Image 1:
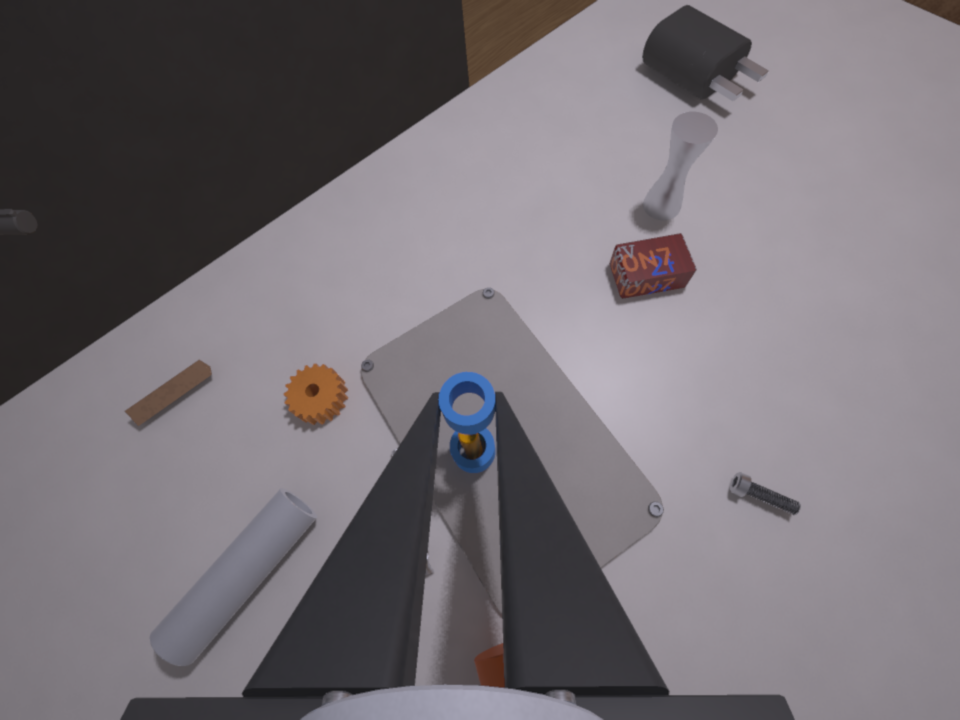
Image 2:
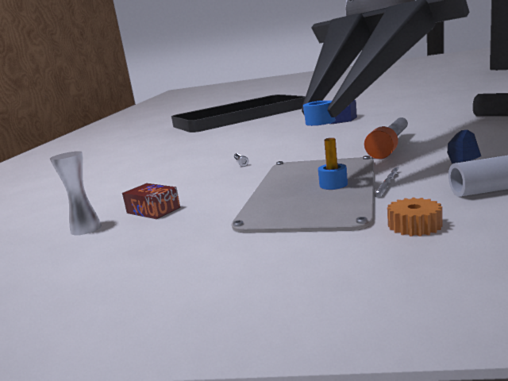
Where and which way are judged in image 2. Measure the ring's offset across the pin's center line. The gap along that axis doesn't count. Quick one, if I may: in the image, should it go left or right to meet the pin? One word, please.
right
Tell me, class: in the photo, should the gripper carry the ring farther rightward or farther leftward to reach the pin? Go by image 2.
It should carry it farther rightward.
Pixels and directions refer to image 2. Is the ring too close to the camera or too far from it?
Too close
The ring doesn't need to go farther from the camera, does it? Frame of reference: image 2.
Yes, it does.
